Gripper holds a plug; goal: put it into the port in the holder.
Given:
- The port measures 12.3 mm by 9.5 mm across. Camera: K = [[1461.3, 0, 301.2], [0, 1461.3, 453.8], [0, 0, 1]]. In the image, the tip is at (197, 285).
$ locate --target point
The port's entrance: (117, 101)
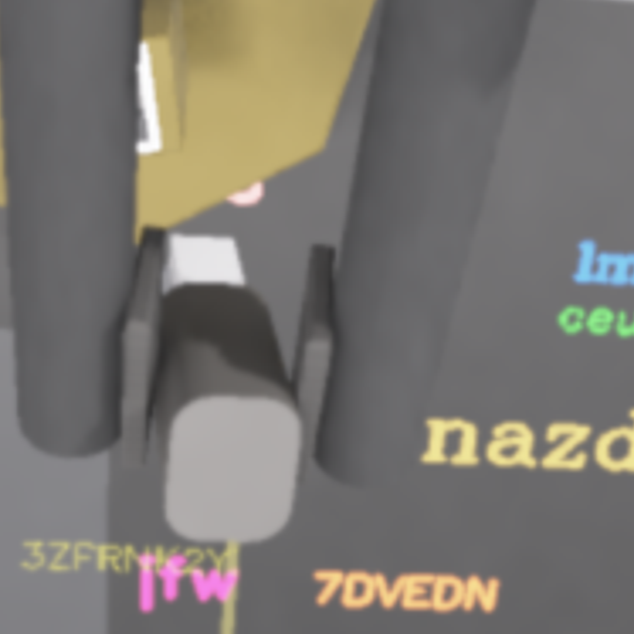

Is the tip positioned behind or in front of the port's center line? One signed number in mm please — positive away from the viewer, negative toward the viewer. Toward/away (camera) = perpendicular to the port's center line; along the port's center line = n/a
4.9
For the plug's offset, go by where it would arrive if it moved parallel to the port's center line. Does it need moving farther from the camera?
No.
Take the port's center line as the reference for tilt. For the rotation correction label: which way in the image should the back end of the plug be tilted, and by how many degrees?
Left, 5°
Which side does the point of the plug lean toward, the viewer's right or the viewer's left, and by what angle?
The viewer's left, 5°
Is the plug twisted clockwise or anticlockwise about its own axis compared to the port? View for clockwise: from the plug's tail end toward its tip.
clockwise
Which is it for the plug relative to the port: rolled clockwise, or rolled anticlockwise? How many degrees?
11° clockwise
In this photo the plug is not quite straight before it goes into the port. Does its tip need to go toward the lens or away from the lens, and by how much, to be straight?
Toward the lens, 2°
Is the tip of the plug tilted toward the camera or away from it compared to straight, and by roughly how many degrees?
Away from the camera, 2°
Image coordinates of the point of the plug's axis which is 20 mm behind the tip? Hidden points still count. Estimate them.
(213, 369)
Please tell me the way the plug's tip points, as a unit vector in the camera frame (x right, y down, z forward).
[-0.14, -0.51, 0.85]
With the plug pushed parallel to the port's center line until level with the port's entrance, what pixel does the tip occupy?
(204, 148)
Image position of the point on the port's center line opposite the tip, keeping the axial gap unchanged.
(91, 230)
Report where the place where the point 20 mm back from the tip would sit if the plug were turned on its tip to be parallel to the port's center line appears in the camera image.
(194, 373)
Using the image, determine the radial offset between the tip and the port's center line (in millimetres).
13.1
